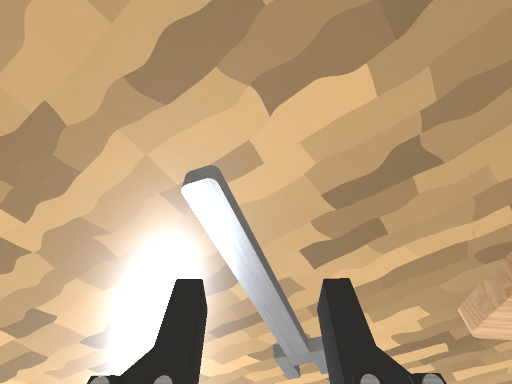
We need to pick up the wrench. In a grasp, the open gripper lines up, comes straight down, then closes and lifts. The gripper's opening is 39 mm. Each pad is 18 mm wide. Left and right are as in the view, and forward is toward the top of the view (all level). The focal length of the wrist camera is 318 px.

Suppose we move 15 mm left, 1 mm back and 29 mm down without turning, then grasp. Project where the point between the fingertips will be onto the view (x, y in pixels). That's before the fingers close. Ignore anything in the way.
[223, 236]

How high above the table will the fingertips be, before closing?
5 mm

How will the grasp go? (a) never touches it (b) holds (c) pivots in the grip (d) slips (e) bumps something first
b

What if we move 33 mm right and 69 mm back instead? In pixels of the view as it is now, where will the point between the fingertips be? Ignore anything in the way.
[329, 380]

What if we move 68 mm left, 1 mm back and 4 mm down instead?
[67, 289]
